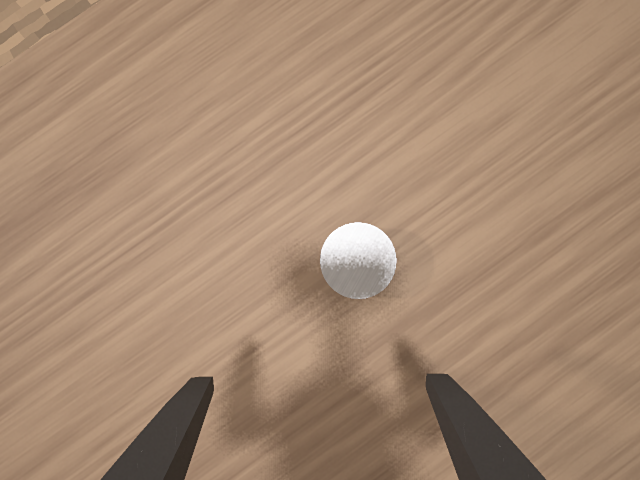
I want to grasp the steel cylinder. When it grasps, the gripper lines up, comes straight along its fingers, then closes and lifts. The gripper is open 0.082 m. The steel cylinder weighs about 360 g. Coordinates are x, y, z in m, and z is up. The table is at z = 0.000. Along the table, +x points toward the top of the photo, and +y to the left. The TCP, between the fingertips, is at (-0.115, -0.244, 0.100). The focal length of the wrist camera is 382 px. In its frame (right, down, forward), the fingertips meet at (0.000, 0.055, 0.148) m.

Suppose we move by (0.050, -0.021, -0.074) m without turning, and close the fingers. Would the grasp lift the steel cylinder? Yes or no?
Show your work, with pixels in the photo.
Open fingertips: (285, 254) and (425, 252)
Their height above the table: 0.025 m
Way in: clear.
The fingers overlap it by 0.007 m from their tips.
Width at the pads: 0.042 m
Once gripped, the pads press on it head-on.
Weight: about 360 g
Center of mass: (355, 260)
The pads can hold that.
Answer: Yes
